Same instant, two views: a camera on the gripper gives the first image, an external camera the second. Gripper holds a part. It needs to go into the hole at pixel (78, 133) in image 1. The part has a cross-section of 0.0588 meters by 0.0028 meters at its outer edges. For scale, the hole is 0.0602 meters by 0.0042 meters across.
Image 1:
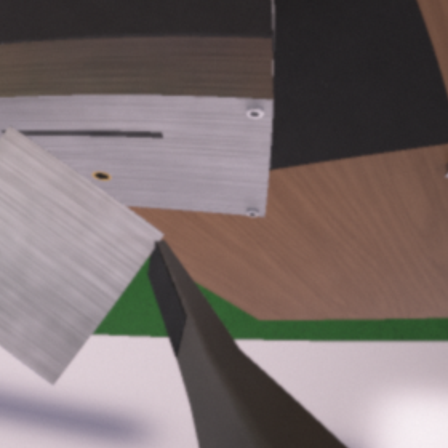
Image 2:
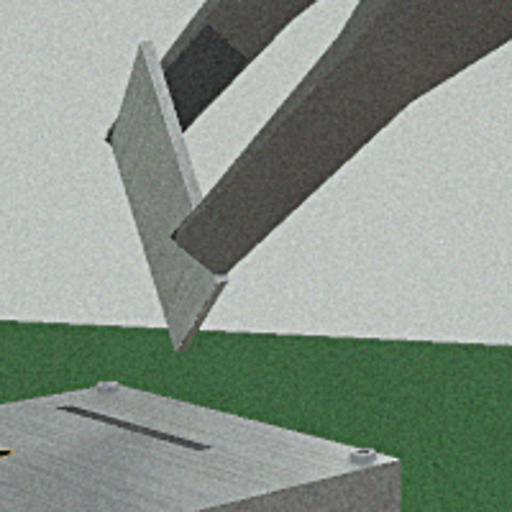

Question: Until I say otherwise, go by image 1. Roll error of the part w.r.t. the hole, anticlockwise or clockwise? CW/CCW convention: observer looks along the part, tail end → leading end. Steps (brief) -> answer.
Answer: Across its leading end, its midline runs from (10, 127) to (163, 234)
Matched to the hole, that would run from (18, 141) to (164, 224)
So it's rolled about 22° clockwise
Answer: Clockwise
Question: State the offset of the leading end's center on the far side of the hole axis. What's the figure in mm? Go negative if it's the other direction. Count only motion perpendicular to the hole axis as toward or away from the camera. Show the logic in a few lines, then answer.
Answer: Image 1: leading end at (86, 179), hole at (78, 133)
Image 2: leading end at (200, 319), hole at (130, 426)
Let g be the gap along the axis, d the offset away from image 1's camera, and s the offset to the right in image 1
s ≈ 5.2 mm
In image 1 it looks 13.5 mm out along the axis: 0.87 g + 0.49 d - 0.01 s = 13.5
In image 2 it looks 17.1 mm across the axis (right is positive): -0.98 d + 0.2 s = 17.1
Solving: g = 24.8 mm, d = -16.4 mm
Answer: -16.4
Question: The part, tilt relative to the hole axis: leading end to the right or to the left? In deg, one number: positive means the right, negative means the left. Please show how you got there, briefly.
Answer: Leading end at (86, 179)
30 mm back along its center line: (28, 256)
If it were straight, that would be at (68, 270)
The difference has a component of 42.4 px to the left
At about 3.35 px/mm, that's 42.4 / 3.35 = 12.7 mm
Its tail end leans asin(12.7 / 30) = 25° that way, so its leading end points to the right
Answer: +25
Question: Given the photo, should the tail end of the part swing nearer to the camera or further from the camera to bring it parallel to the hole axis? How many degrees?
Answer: 10 deg nearer
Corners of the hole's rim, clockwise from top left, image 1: (0, 130), (161, 131), (163, 138), (5, 136)
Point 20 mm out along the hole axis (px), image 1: (69, 183)
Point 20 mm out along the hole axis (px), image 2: (125, 341)
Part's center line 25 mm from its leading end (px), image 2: (168, 219)
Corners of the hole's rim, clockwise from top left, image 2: (54, 408), (69, 405), (214, 447), (198, 451)
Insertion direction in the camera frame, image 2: [0.02, 0.98, 0.19]
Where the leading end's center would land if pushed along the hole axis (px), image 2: (205, 424)
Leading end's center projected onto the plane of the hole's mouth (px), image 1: (98, 112)
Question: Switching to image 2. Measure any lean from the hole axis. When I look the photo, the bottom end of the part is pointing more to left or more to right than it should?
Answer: right
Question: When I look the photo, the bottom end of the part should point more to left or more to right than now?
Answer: left
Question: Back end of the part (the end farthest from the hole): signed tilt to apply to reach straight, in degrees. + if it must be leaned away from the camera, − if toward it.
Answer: -23°
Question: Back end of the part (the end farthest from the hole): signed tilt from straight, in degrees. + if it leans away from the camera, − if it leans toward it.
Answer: 23°
